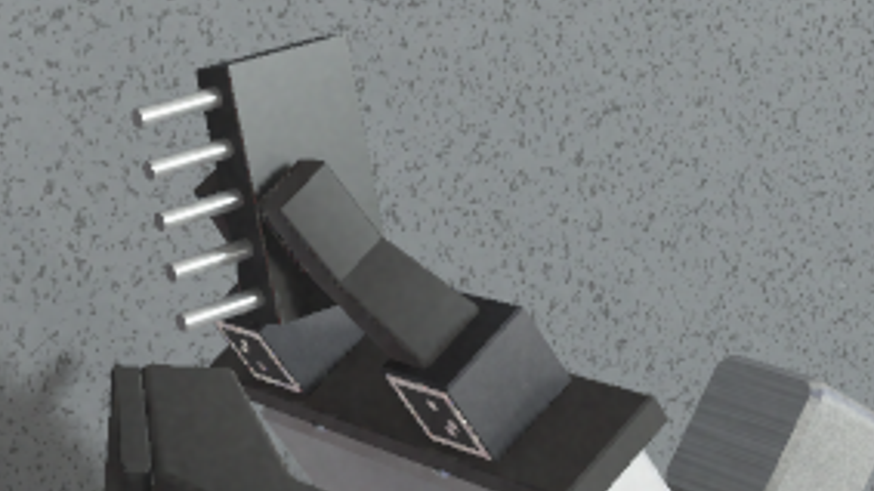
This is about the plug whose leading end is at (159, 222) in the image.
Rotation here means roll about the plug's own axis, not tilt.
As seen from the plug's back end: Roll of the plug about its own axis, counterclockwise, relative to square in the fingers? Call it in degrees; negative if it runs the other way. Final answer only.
-7

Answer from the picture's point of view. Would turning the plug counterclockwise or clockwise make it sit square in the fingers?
Clockwise
